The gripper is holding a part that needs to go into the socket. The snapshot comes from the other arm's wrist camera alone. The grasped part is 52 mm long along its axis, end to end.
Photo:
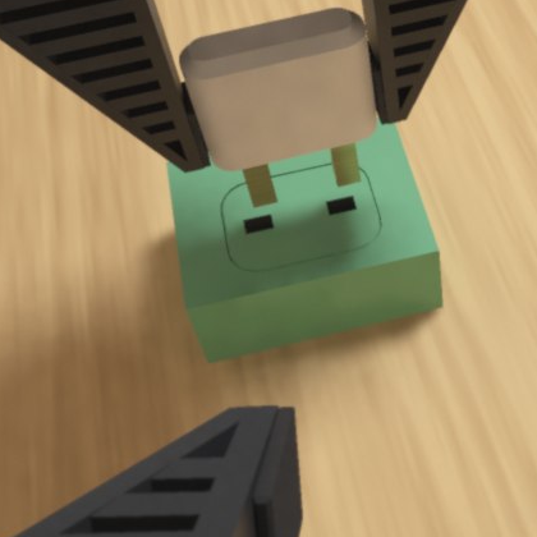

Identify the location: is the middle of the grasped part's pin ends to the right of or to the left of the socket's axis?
Right

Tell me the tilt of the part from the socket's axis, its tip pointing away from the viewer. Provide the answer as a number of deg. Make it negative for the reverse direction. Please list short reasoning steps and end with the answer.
Tip at [306, 190]
50 mm back along its center line: [272, 41]
If it were straight, that would be at [271, 34]
The difference has a component of 6.0 px toward the viewer
At about 2.91 px/mm, that's 6.0 / 2.91 = 2.1 mm
Its upper end leans asin(2.1 / 50) = 2° that way, so its tip points away from the viewer
Answer: +2

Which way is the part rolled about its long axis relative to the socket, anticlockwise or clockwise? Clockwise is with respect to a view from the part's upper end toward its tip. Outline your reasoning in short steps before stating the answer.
Across its tip, its midline runs from [252, 203] to [359, 177]
Matched to the socket, that would run from [252, 202] to [359, 178]
So it's rolled about 2° anticlockwise
Answer: Anticlockwise

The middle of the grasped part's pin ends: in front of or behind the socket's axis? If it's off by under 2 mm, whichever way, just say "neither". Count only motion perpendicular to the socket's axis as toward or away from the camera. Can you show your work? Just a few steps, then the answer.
Tip at [306, 190], socket at [300, 214]
Gap along the axis ≈ 5.9 mm
Pushed straight in, it lands at [309, 205]
Its miss has a component of 7.0 px away from the viewer
Scale that way ≈ 2.82 px/mm
Offset = 7.0 / 2.82 = 2.5 mm
Answer: Behind
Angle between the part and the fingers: 5 degrees
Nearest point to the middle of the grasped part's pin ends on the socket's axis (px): [296, 199]
